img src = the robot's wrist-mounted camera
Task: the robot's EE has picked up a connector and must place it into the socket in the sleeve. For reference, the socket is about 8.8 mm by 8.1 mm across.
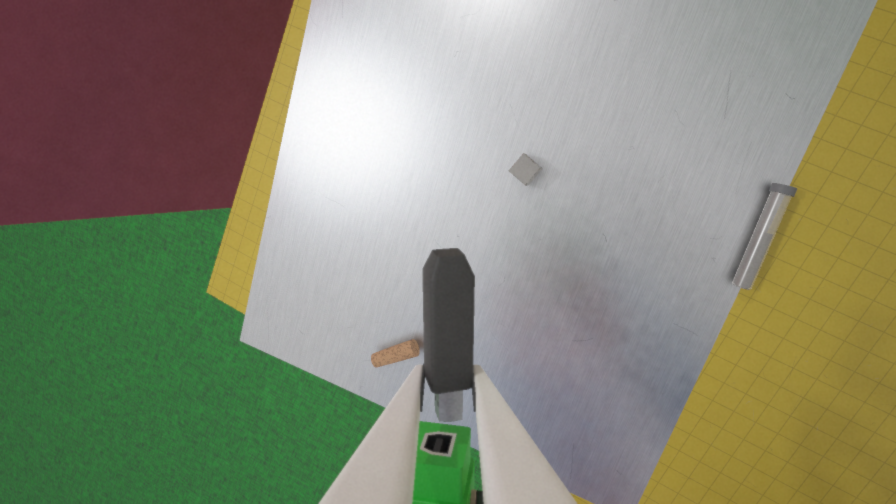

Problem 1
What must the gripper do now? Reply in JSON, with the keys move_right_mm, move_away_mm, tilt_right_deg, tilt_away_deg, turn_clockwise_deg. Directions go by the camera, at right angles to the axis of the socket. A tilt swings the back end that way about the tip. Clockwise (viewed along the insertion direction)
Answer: {"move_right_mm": -3.2, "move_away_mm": -0.2, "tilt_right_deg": 0, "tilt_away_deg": 0, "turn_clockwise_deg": 26}
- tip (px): [448, 414]
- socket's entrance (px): [438, 443]
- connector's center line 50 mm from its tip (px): [448, 264]
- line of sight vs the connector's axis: 54°
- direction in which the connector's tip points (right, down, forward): [0.00, 0.96, 0.28]
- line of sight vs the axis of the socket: 51°
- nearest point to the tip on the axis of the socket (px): [437, 415]
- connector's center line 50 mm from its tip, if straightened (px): [448, 264]
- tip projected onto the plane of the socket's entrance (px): [448, 442]
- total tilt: 0°
